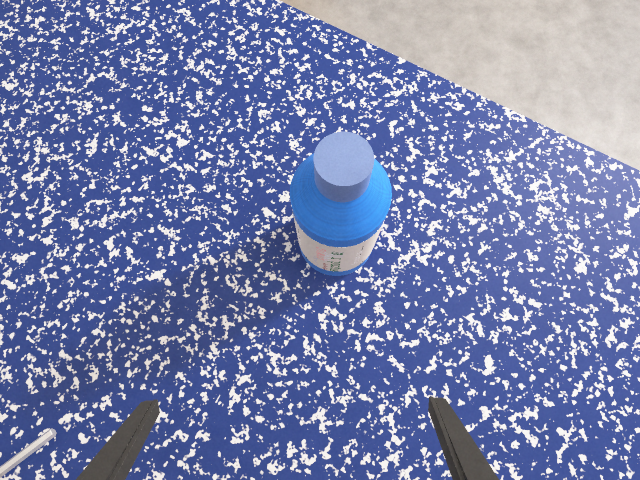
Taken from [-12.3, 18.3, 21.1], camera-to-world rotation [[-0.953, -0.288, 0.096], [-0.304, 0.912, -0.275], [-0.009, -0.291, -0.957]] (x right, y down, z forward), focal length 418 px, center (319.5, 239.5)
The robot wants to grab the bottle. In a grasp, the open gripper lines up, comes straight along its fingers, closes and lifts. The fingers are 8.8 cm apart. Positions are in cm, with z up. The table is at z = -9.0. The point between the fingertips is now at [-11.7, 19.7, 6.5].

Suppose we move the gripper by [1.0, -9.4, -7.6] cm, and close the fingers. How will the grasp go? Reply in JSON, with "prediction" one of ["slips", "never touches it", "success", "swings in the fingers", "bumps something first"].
{"prediction": "success"}

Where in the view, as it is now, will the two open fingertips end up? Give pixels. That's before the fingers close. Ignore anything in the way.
[262, 218] and [418, 216]

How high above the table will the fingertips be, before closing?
7.9 cm

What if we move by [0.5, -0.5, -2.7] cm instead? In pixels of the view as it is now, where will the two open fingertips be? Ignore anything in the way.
[179, 383] and [403, 381]
